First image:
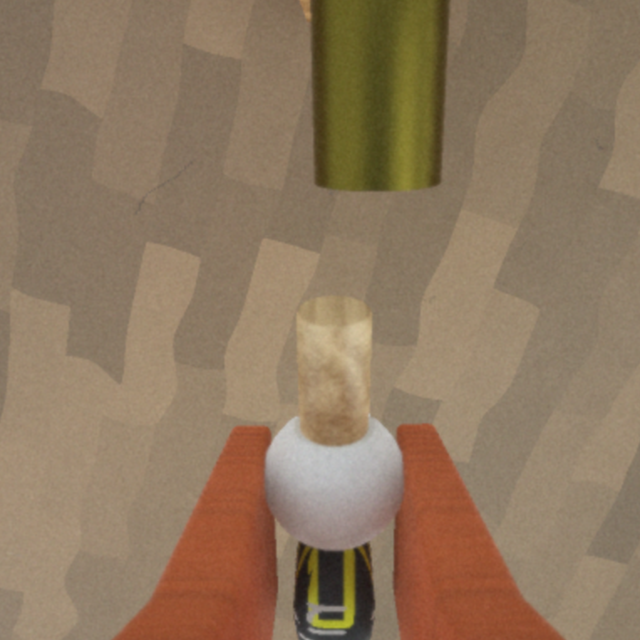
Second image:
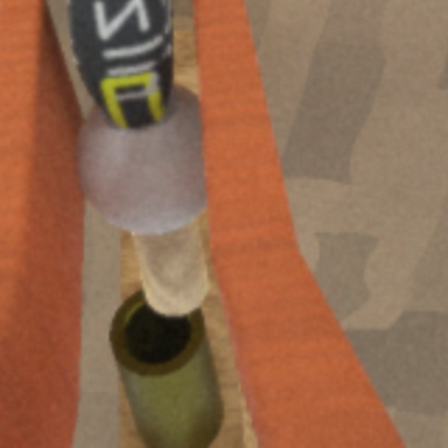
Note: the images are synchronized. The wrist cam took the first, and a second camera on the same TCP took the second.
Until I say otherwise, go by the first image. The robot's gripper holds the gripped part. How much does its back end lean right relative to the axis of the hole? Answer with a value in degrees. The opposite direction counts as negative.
-1
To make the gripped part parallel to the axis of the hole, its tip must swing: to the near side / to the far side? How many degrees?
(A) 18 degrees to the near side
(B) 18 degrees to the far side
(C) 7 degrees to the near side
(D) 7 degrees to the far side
D
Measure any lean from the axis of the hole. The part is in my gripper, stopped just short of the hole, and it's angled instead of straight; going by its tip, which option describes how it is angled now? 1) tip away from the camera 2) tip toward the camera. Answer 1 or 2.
2
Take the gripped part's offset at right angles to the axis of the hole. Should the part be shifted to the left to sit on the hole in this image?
No
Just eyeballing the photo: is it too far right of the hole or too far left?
It's too far left.
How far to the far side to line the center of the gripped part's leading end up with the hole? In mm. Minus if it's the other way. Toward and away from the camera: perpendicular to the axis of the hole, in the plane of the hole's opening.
2.7
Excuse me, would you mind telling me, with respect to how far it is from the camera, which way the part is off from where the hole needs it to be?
Too near the camera
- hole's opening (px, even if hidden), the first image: (377, 182)
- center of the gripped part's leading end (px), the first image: (334, 310)
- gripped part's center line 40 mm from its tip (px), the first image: (334, 613)
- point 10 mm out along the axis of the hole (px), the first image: (375, 292)
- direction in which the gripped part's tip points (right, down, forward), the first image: [-0.01, -0.87, -0.49]
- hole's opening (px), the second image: (156, 329)
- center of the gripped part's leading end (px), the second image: (177, 289)
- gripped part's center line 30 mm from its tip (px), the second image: (132, 67)
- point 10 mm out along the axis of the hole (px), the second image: (142, 276)
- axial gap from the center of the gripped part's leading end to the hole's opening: 10.9 mm
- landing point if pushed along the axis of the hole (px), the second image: (191, 347)
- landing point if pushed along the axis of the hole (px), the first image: (332, 187)
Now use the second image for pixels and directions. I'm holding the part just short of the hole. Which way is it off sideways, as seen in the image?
Right.
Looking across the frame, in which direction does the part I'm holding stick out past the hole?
To the right.
